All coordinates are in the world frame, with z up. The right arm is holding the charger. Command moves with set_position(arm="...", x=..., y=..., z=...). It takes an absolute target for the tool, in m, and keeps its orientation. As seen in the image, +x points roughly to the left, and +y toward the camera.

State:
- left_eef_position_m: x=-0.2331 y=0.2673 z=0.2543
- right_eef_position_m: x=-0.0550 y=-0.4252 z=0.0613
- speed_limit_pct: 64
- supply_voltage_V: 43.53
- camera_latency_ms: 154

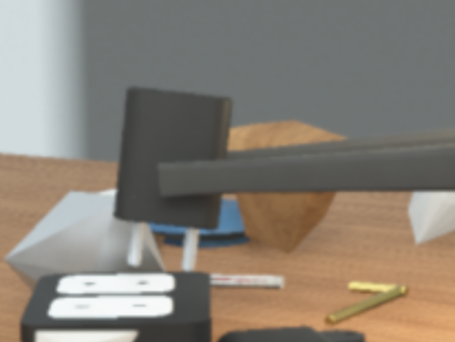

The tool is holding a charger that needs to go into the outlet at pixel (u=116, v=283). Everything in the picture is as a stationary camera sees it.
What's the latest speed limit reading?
64%
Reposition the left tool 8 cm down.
set_position(arm="left", x=-0.2331, y=0.2673, z=0.1743)
